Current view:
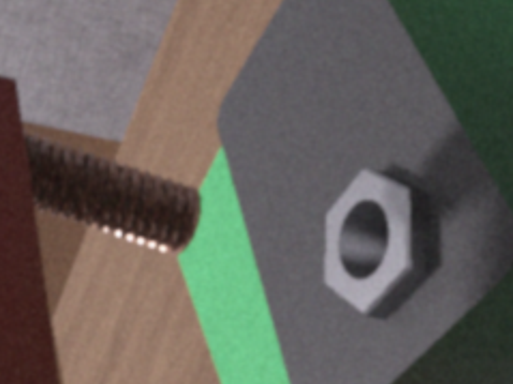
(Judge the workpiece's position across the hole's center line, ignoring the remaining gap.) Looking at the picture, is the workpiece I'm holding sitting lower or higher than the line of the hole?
lower
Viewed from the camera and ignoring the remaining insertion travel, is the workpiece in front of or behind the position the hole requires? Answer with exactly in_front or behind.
behind
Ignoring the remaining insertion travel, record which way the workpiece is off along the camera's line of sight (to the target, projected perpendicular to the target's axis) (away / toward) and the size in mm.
Away, 5.4 mm
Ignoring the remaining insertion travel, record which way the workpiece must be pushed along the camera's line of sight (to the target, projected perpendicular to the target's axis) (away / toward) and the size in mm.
Toward, 5.4 mm
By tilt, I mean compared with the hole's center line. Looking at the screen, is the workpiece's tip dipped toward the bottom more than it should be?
Yes
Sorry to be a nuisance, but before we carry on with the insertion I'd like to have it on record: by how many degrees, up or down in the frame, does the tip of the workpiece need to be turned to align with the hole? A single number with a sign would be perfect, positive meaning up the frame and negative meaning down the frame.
+6.8°
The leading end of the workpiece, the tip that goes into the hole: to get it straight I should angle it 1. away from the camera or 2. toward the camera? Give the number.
1
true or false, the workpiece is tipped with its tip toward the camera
true
